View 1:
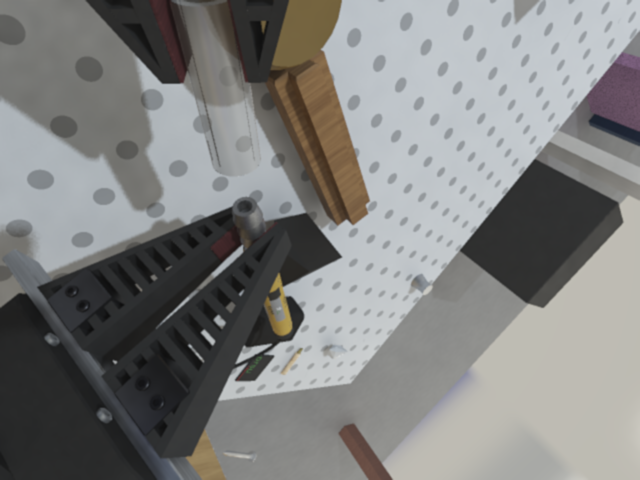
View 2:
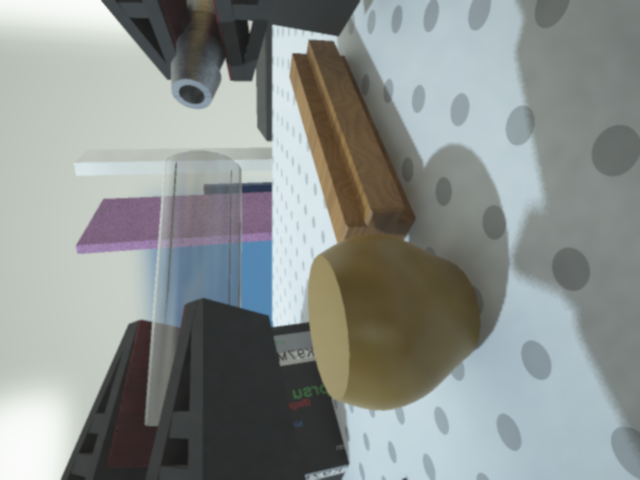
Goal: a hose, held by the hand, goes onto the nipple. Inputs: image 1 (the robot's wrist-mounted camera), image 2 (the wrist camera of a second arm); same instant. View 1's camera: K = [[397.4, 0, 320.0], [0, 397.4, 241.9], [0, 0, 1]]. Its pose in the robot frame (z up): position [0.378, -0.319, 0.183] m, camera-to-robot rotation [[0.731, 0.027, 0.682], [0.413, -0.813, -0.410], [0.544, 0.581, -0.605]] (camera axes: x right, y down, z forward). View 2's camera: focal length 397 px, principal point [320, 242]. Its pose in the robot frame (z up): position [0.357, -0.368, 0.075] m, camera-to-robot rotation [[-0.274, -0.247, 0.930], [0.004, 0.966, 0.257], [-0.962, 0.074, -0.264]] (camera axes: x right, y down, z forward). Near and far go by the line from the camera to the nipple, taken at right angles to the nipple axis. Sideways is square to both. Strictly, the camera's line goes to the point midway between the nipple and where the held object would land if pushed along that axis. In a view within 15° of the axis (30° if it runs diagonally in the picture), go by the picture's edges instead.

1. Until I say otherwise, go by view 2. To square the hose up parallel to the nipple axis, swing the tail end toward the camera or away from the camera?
toward
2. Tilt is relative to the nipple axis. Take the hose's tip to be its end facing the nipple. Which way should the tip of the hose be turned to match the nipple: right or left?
Right
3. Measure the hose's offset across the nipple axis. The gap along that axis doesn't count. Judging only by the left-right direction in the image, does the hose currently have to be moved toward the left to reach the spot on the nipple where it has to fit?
Yes
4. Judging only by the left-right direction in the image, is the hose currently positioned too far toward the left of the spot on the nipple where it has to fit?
No
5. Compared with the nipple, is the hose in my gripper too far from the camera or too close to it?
It's too far from the camera.
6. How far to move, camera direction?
2 mm toward the camera.
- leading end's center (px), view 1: [236, 161]
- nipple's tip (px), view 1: [244, 206]
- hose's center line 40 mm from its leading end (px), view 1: [210, 31]
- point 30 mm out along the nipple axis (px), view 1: [224, 143]
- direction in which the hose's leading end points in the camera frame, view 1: [0.00, 0.64, 0.77]
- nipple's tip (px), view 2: [191, 94]
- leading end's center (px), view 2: [203, 169]
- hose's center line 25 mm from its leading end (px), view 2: [199, 286]
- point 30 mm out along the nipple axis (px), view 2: [165, 214]
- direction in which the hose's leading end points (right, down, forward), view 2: [-0.06, -0.95, 0.31]
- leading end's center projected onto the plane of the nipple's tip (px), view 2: [214, 109]
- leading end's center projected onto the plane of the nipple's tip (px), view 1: [246, 193]
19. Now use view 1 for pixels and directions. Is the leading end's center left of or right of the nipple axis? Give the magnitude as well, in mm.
right, 2 mm
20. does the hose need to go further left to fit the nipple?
yes
